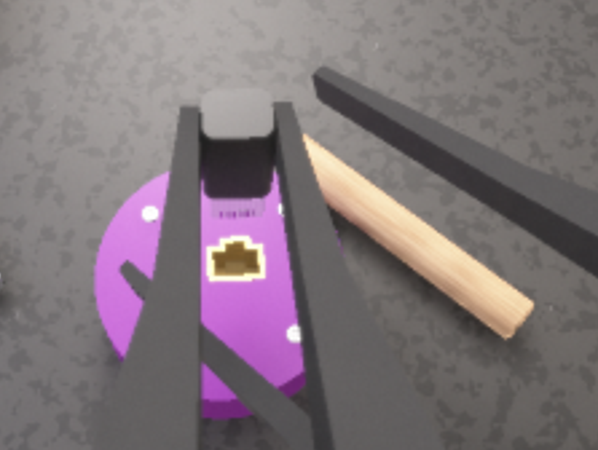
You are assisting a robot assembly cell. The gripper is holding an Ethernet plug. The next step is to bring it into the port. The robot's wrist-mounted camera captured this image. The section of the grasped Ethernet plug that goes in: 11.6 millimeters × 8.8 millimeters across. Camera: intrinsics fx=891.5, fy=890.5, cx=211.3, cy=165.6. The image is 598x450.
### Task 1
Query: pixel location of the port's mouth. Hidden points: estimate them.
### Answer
[235, 262]

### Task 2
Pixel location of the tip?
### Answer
[236, 204]

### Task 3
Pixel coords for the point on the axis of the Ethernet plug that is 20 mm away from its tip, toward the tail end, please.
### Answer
[236, 164]

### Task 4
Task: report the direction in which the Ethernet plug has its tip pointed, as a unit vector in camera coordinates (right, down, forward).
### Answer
[0.02, 0.45, 0.89]

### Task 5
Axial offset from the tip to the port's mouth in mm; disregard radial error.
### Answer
36.8 mm

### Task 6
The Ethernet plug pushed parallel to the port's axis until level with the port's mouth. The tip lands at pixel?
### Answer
[235, 261]

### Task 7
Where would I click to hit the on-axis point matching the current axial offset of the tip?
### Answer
[236, 205]

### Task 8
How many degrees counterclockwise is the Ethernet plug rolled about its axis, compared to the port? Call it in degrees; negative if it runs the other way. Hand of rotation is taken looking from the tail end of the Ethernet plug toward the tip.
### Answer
0

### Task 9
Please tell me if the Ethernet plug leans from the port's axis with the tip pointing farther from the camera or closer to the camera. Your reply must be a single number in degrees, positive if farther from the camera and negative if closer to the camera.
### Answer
0

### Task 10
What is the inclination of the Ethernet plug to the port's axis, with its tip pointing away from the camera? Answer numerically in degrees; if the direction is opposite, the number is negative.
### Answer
0

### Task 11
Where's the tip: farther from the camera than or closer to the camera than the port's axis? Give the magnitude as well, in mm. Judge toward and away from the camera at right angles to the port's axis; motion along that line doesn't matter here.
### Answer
0.2 mm farther
